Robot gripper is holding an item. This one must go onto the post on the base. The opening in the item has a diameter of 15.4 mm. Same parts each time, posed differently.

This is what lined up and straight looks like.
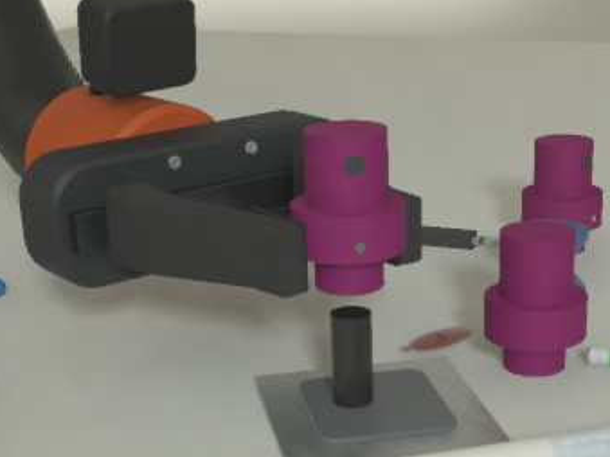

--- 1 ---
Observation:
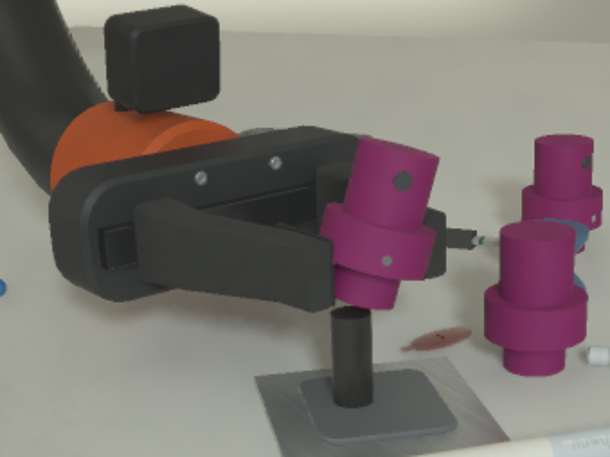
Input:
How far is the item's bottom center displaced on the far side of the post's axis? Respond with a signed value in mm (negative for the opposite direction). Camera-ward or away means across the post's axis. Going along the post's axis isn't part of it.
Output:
3
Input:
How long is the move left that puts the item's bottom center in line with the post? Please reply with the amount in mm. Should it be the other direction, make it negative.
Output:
3
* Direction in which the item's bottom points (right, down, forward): [-0.24, 0.93, 0.27]

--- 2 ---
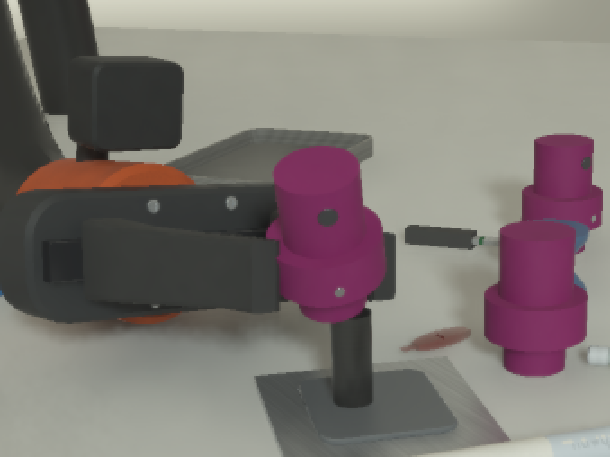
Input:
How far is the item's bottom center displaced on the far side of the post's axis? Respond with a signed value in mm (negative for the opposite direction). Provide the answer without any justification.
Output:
0
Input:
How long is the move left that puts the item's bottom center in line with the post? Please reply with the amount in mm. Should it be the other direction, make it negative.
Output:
-6
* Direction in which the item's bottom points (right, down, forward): [0.09, 0.73, 0.67]

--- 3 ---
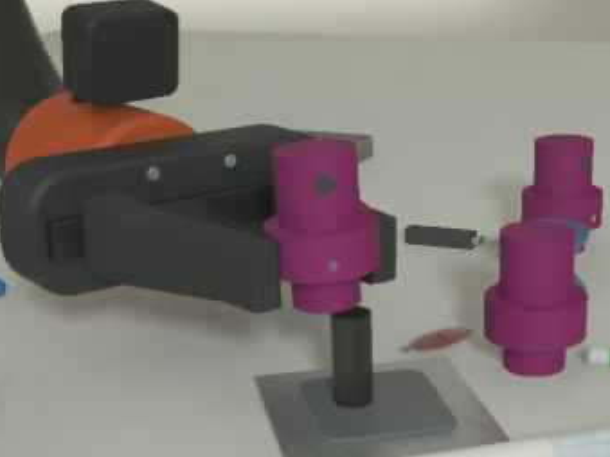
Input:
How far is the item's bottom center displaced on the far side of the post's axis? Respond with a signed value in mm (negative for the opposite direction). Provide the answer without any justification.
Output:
1
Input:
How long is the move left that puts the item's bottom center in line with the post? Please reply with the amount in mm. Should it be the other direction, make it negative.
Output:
-8
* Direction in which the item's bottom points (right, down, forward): [0.08, 0.92, 0.39]

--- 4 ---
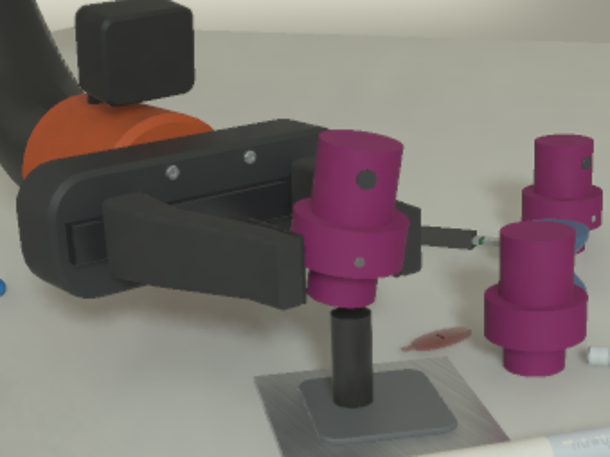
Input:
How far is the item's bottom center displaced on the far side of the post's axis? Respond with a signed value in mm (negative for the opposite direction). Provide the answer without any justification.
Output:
-4
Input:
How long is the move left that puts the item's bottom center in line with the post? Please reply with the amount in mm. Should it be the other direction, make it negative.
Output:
-3
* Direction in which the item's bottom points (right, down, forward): [-0.13, 0.91, 0.40]

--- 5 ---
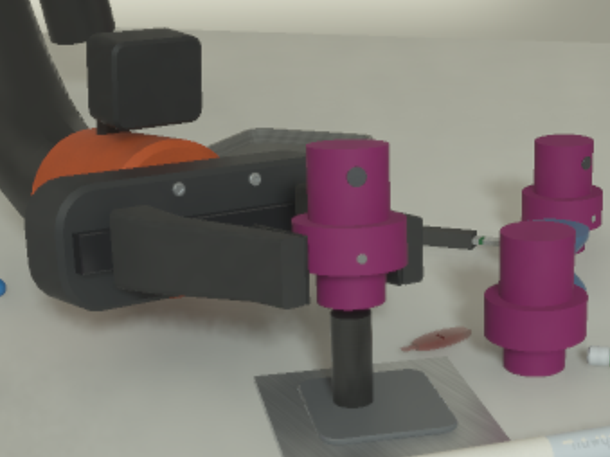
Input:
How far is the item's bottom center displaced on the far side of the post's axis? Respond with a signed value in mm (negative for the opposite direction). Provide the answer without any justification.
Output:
0
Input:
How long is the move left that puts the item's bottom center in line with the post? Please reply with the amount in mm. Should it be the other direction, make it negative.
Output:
0
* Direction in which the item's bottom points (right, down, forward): [0.03, 0.96, 0.29]

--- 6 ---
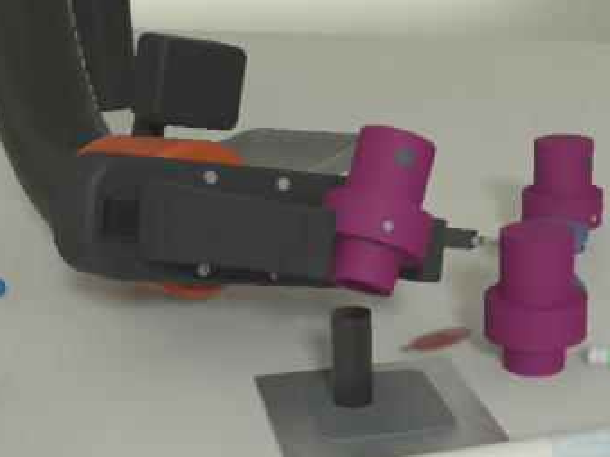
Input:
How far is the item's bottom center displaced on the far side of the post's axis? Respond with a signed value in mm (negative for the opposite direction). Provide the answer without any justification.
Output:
5
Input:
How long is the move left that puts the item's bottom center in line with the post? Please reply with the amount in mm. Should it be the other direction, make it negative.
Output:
3
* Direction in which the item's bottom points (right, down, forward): [-0.26, 0.96, -0.10]

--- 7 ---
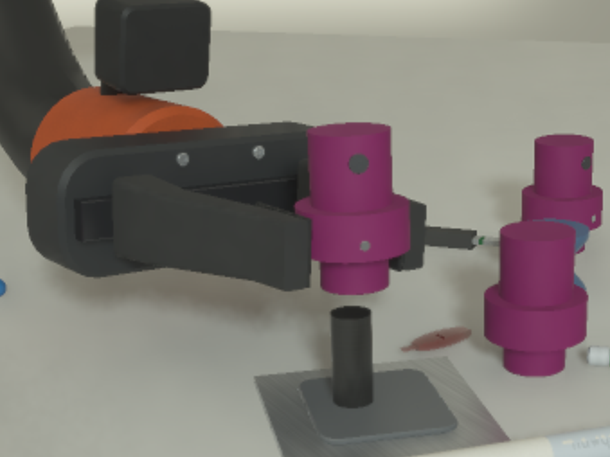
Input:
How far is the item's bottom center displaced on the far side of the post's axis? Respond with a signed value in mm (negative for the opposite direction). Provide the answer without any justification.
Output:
3
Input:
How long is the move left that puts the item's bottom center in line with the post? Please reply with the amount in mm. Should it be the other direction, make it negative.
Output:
2
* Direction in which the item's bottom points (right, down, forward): [0.04, 0.94, 0.35]
